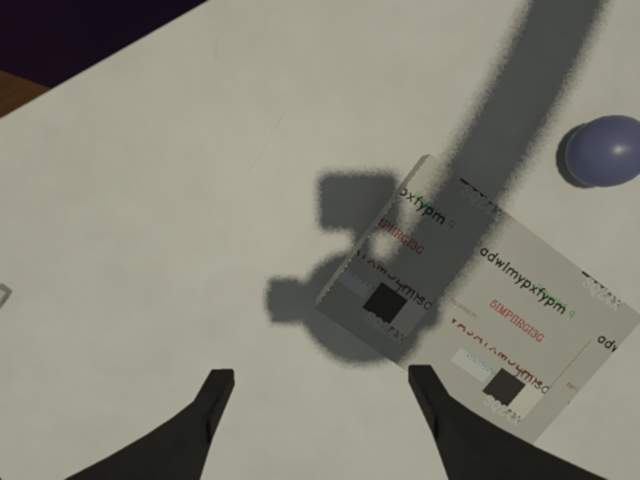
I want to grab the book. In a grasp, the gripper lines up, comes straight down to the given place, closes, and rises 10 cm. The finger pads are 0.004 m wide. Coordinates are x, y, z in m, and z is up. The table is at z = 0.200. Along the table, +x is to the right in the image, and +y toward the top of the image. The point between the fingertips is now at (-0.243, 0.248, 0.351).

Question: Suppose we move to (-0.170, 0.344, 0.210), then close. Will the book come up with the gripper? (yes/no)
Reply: no
